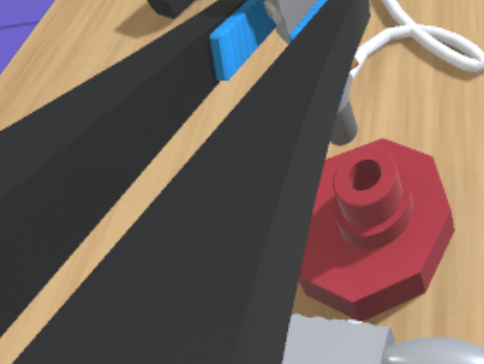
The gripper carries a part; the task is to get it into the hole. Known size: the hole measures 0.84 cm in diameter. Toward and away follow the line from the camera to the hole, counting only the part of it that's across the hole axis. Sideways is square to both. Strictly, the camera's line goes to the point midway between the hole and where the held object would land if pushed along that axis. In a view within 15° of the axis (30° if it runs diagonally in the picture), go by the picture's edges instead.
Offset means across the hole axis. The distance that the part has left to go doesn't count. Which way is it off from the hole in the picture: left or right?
Left
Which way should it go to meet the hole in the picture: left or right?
Right
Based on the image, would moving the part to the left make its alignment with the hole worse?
Yes
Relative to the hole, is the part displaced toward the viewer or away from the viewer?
Away from the viewer
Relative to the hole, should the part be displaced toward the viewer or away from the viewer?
Toward the viewer
